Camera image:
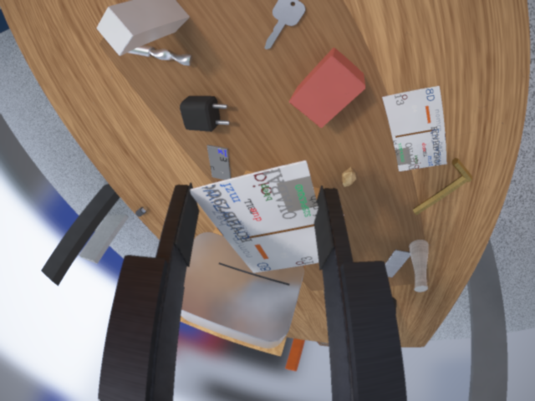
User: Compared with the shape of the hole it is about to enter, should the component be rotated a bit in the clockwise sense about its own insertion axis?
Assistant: Yes
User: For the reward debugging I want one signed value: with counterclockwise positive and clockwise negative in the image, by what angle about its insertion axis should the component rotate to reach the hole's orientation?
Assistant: -17°
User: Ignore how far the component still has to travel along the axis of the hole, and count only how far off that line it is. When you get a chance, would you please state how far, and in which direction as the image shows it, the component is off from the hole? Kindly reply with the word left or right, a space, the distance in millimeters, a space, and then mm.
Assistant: right 25 mm
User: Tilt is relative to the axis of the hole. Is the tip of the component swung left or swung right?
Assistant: It's swung right.
